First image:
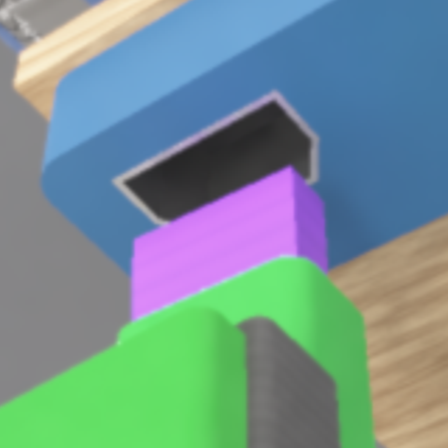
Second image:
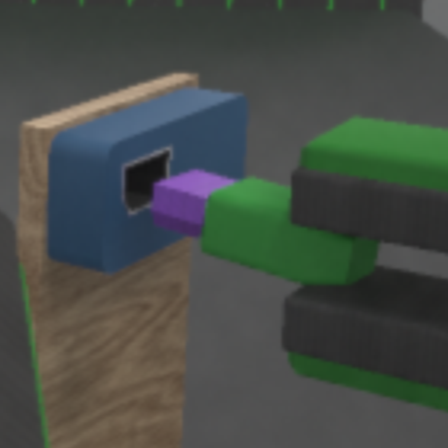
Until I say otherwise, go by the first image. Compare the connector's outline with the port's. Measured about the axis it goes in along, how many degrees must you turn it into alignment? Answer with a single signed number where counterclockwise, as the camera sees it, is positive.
+3 degrees
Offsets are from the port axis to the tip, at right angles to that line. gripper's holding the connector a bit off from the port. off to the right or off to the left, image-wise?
to the right
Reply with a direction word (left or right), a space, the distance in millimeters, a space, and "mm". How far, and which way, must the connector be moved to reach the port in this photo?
left 1 mm
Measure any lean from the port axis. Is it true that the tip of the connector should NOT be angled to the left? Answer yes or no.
yes
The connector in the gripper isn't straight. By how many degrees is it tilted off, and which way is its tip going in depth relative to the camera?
4°, tip toward the camera
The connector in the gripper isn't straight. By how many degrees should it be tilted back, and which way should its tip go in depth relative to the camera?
4°, tip away from the camera
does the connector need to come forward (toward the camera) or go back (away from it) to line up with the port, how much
forward, 2 mm
